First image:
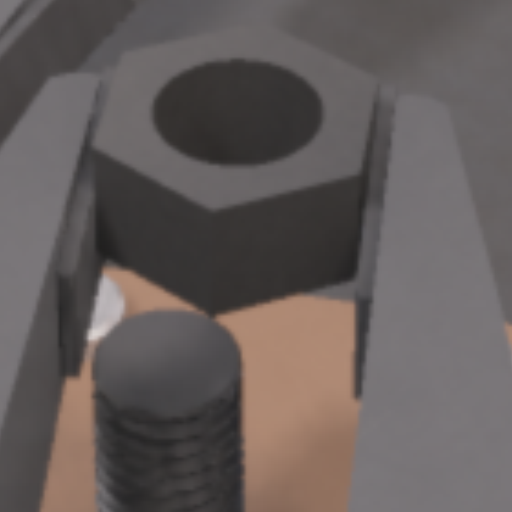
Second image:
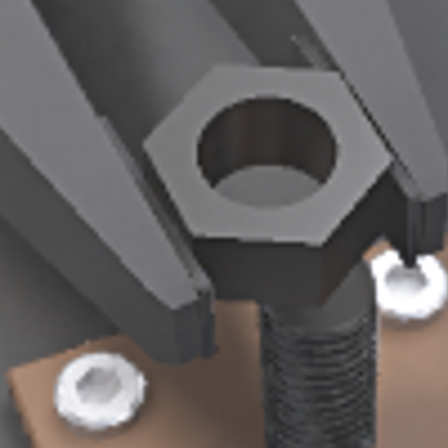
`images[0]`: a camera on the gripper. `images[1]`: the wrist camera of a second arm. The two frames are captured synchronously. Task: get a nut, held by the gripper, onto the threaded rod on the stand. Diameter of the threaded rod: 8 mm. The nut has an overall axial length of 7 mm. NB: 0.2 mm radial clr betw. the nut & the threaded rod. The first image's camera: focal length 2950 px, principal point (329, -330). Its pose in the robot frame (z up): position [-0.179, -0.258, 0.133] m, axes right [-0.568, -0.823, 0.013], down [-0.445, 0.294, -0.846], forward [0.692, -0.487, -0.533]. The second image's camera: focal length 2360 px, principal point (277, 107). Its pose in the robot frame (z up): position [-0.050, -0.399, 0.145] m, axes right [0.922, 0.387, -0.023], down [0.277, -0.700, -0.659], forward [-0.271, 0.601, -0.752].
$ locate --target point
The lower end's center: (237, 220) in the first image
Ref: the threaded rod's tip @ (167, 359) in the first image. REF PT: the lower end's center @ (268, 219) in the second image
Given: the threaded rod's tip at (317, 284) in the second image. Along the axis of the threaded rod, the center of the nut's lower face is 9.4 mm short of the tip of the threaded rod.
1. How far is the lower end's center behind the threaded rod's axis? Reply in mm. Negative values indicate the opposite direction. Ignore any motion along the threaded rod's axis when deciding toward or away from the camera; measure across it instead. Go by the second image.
-2.0
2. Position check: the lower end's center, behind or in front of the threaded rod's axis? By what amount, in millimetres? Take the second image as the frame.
in front, 2.0 mm
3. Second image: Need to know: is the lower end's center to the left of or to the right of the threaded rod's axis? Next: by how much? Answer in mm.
left, 3.0 mm
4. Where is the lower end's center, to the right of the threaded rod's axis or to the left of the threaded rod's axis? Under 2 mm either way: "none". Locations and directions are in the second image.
left
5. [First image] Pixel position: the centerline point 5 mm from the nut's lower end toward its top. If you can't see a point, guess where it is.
(237, 141)
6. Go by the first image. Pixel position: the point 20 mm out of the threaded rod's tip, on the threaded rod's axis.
(160, 54)
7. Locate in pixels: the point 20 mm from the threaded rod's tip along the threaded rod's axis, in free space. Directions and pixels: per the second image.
(314, 77)
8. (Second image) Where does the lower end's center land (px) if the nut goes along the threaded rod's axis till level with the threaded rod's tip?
(272, 310)
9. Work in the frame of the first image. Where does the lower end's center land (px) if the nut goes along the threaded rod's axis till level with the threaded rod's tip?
(237, 357)
